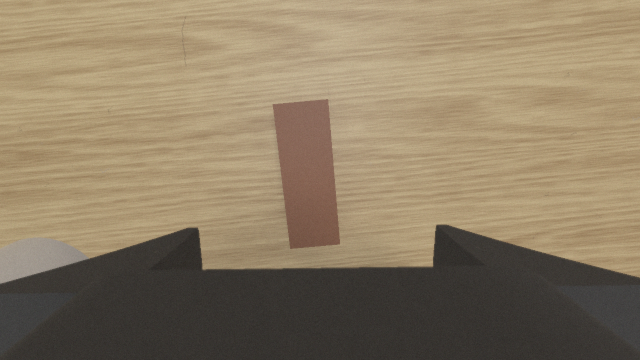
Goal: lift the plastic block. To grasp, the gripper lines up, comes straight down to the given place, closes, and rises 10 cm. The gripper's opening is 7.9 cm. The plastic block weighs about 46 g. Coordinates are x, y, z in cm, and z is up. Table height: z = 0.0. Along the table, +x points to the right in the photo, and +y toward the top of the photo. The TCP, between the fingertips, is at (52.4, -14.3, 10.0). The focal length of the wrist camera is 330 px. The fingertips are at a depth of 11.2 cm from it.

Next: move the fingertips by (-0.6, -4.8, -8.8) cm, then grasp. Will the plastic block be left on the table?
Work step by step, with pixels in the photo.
Open fingertips: (244, 258) and (369, 257)
Their height above the table: 1.2 cm
Way in: clear.
Between the pads: nothing. They close 0.2 cm to the side of it.
Answer: Yes.

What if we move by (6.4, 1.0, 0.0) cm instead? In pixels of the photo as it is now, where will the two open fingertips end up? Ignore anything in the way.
(390, 218) and (626, 215)

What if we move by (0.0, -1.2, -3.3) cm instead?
(228, 240) and (406, 238)

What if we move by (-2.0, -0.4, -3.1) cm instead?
(180, 227) and (363, 224)
